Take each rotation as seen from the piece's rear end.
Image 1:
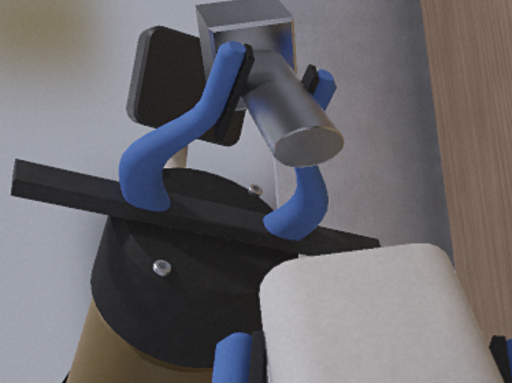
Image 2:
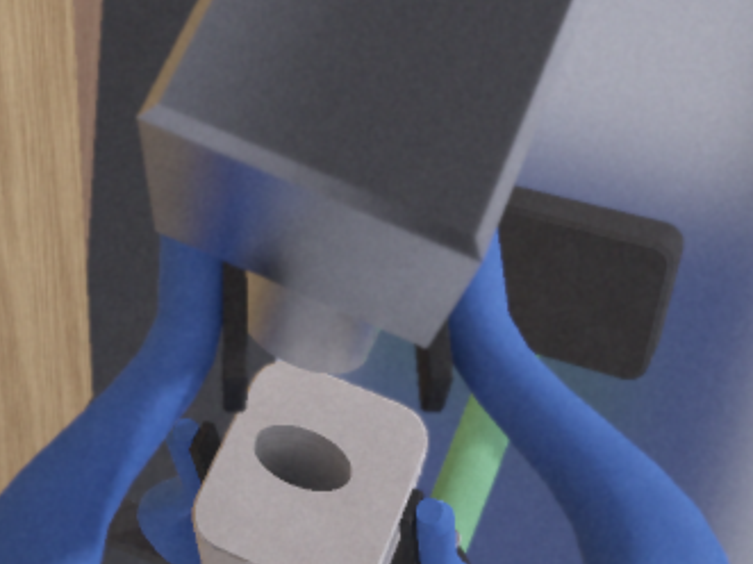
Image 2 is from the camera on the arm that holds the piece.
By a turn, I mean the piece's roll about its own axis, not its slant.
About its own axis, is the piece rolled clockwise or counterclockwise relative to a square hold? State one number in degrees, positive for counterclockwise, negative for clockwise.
-24.2
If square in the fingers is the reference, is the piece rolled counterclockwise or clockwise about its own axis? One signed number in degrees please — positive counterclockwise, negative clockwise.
-24.2
